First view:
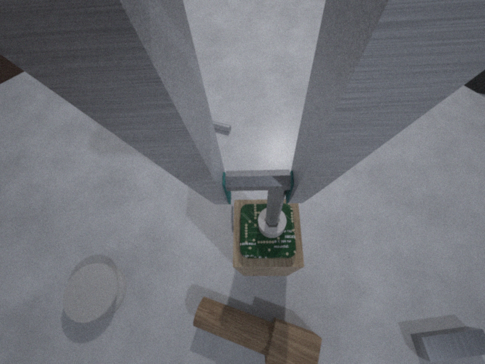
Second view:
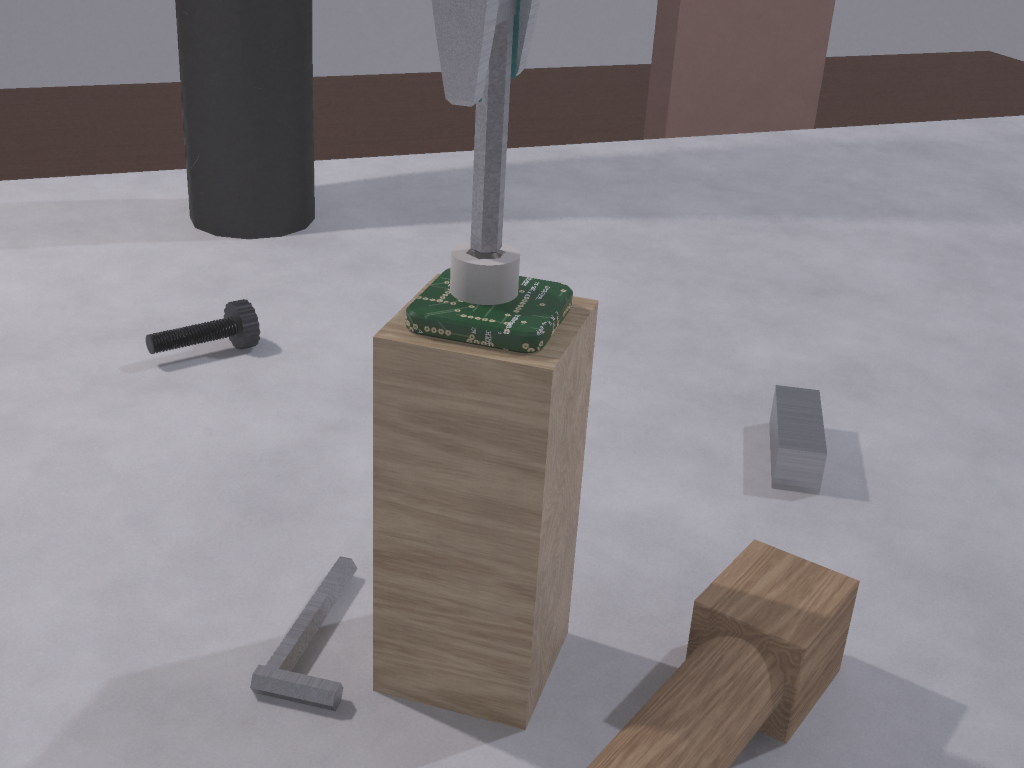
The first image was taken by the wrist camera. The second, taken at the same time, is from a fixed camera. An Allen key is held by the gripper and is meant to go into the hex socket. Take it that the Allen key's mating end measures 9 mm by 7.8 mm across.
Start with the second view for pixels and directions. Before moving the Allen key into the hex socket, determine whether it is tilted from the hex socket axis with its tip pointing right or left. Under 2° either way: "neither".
neither
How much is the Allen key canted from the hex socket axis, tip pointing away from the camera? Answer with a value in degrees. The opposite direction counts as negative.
0
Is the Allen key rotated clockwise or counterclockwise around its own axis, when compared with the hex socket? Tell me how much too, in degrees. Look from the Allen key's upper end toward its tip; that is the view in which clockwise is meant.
0°
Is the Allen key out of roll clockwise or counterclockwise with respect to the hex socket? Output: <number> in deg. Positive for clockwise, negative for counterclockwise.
0
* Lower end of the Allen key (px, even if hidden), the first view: (272, 219)
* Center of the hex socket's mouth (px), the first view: (272, 220)
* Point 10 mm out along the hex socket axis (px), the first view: (272, 216)
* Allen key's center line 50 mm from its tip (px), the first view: (276, 193)
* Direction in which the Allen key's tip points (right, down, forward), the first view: [0.07, 0.41, 0.91]
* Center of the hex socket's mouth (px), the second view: (485, 252)
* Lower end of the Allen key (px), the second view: (485, 249)
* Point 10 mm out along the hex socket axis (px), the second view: (487, 218)
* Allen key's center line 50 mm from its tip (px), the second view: (494, 69)
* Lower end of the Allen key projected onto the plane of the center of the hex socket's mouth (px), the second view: (485, 252)
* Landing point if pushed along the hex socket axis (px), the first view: (272, 220)
